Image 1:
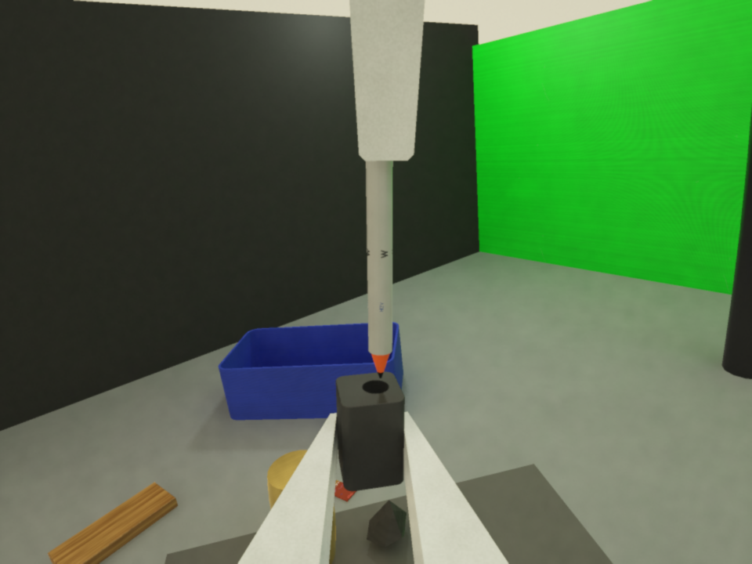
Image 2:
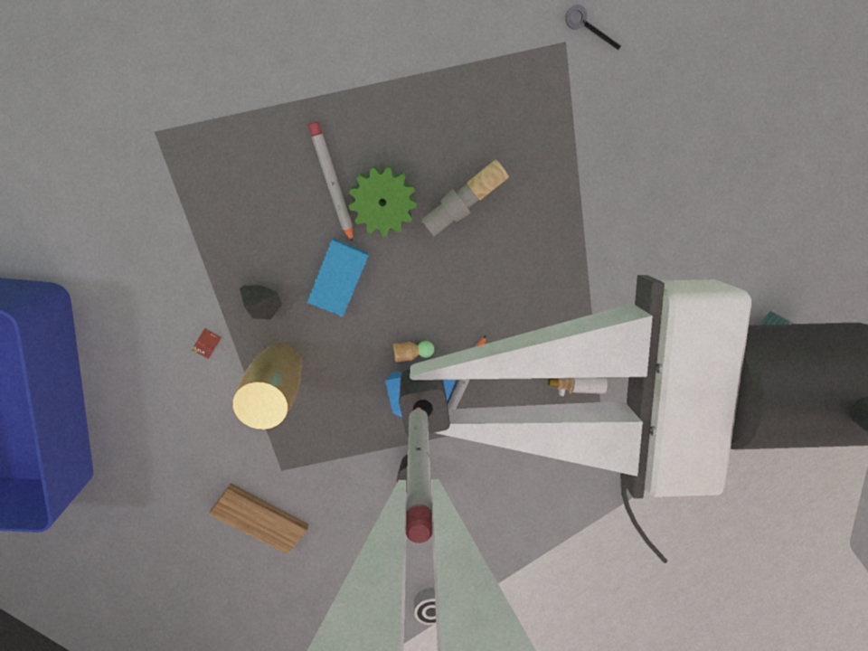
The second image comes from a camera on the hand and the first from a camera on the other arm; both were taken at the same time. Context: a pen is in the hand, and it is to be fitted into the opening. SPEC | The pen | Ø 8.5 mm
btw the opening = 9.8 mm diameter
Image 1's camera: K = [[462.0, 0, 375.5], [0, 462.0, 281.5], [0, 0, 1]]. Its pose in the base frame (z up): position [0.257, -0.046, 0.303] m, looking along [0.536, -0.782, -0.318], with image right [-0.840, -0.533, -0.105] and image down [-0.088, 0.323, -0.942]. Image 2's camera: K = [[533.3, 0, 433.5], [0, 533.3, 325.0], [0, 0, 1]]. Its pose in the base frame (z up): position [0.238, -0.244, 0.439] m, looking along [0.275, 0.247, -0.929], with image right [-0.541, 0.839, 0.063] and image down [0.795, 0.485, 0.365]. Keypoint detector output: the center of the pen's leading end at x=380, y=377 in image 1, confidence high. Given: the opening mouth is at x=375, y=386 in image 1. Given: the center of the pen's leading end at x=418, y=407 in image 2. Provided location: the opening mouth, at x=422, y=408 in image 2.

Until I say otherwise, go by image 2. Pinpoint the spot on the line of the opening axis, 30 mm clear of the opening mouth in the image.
x=423, y=438

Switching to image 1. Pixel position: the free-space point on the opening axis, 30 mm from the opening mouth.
x=374, y=309

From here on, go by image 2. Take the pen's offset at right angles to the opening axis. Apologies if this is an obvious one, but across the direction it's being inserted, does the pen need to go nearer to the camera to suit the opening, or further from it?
further

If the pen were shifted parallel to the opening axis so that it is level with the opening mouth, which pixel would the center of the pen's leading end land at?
x=418, y=405

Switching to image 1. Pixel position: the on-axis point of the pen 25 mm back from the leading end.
x=380, y=314

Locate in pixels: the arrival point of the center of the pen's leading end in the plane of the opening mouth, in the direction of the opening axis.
x=380, y=383

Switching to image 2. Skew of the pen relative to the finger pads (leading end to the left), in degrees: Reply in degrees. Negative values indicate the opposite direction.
0

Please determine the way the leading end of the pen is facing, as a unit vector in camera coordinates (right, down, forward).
[-0.03, -0.27, 0.96]
